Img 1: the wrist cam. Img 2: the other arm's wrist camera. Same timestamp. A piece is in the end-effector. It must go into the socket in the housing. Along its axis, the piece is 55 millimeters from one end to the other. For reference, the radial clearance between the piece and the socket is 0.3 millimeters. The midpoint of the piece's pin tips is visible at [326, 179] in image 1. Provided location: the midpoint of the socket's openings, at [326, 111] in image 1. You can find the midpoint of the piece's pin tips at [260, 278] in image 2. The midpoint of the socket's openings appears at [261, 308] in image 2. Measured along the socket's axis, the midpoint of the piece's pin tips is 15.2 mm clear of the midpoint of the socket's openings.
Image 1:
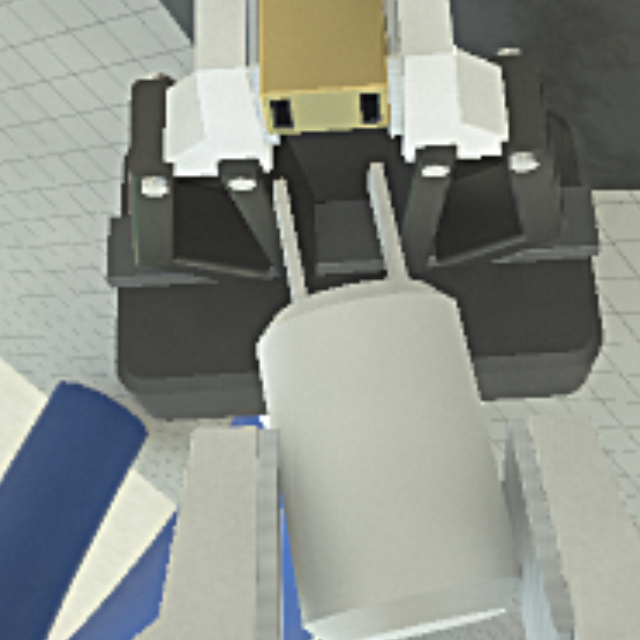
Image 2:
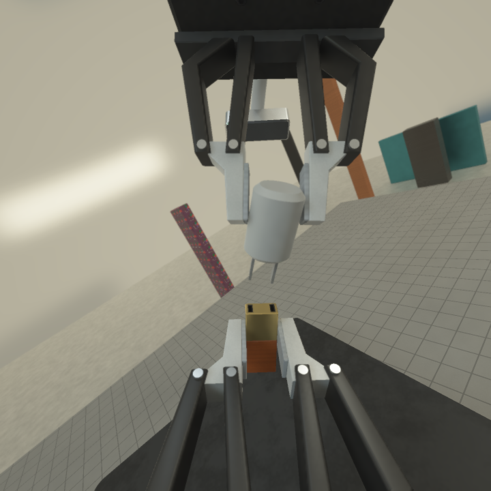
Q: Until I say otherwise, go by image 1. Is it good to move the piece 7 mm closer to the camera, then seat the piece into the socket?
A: Not yet. That move goes the wrong way. Tilt the piece's back end 8.8° left and 9.2° closer to the camera, pivoting on its tip. Turn it 4.5° counterclockwise, as seen from its back end. Move the piece 7 mm farther from the camera. Then push it straight in.
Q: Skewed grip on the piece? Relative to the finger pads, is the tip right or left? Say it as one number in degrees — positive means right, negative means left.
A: -8.9
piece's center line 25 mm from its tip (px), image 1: [365, 366]
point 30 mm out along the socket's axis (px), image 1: [334, 305]
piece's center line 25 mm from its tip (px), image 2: [268, 241]
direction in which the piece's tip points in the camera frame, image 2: [-0.15, 0.86, 0.49]
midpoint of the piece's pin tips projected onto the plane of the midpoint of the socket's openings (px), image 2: [260, 301]
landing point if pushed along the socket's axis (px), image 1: [322, 85]
